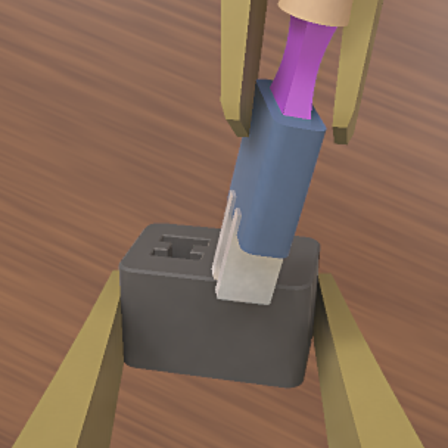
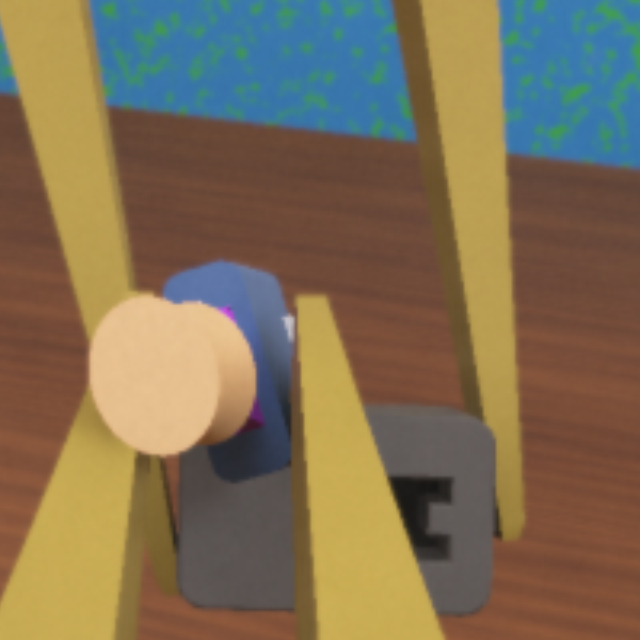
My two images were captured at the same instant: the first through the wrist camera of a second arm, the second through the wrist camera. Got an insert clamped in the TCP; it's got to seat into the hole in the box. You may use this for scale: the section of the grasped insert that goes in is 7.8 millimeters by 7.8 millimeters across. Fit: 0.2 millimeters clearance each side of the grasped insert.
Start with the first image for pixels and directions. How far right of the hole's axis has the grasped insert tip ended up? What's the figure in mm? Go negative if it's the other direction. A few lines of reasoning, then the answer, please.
Tip at (239, 288), hole at (180, 246)
Gap along the axis ≈ 1.1 mm
Pushed straight in, it lands at (239, 295)
Its miss has a component of 59.0 px right
Scale that way ≈ 6.37 px/mm
Offset = 59.0 / 6.37 = 9.3 mm
Final answer: 9.3
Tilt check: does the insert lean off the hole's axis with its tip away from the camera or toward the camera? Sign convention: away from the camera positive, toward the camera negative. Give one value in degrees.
4
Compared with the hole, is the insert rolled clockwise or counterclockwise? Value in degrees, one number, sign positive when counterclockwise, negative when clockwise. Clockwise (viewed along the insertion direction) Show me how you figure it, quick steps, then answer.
Across its tip, its midline runs from (213, 284) to (265, 291)
Matched to the hole, that would run from (214, 280) to (265, 295)
So it's rolled about 18° counterclockwise
Final answer: 18
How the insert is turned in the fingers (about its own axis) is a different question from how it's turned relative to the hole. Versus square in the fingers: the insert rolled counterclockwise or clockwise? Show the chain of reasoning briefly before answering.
Across its tip, its midline runs from (213, 284) to (265, 291)
Square in the fingers, that would run from (214, 280) to (265, 295)
So it's rolled about 18° counterclockwise
Final answer: Counterclockwise
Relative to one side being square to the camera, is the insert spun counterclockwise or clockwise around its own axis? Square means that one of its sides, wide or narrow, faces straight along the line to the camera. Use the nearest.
Counterclockwise
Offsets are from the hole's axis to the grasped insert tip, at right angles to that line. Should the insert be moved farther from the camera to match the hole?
Yes
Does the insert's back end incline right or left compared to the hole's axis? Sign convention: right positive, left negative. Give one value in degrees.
11
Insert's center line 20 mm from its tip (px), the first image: (273, 162)
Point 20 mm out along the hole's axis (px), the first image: (180, 128)
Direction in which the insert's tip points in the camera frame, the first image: [-0.20, 0.82, 0.54]
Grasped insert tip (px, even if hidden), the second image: (285, 369)
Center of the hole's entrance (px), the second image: (409, 519)
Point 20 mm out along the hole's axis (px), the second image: (434, 548)
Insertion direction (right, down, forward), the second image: [0.03, -0.06, 1.00]
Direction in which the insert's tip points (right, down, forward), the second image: [0.23, -0.03, 0.97]
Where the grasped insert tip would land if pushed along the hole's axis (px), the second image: (284, 368)
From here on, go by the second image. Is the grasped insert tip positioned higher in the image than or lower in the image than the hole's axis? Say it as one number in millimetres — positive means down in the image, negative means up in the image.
-14.7
